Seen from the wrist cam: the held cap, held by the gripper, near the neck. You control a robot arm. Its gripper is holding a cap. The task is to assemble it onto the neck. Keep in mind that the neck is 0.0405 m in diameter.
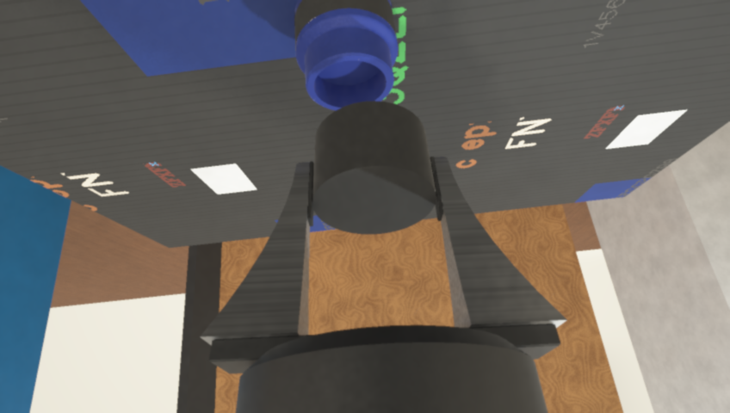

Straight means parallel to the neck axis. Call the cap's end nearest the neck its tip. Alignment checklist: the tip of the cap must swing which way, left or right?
left
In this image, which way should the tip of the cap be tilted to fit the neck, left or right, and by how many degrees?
Left, 2 degrees
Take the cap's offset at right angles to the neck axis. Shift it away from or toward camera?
Away
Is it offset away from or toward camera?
Toward
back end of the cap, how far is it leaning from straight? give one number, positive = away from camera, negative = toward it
-11°
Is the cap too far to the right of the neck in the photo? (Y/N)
Y
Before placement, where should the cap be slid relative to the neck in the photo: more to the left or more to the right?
It should be slid more to the left.
